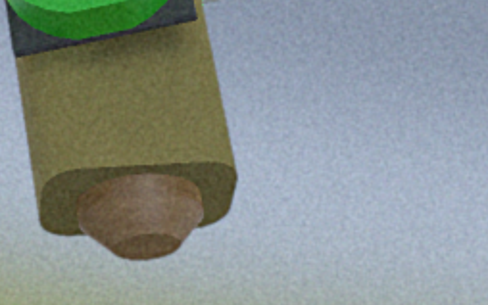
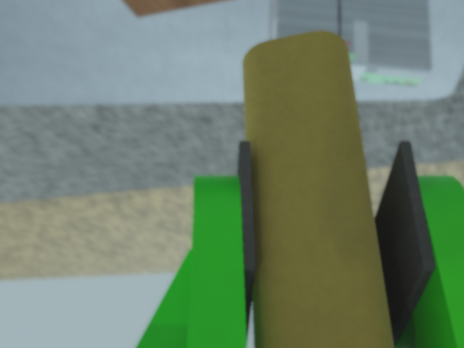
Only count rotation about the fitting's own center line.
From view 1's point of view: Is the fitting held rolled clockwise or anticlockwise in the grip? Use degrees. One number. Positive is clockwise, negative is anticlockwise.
15
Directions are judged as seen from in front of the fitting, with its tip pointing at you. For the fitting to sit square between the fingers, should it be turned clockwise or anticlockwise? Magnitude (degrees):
15° anticlockwise
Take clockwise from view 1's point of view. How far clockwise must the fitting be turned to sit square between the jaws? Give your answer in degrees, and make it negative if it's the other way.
-15
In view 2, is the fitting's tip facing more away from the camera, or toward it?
away
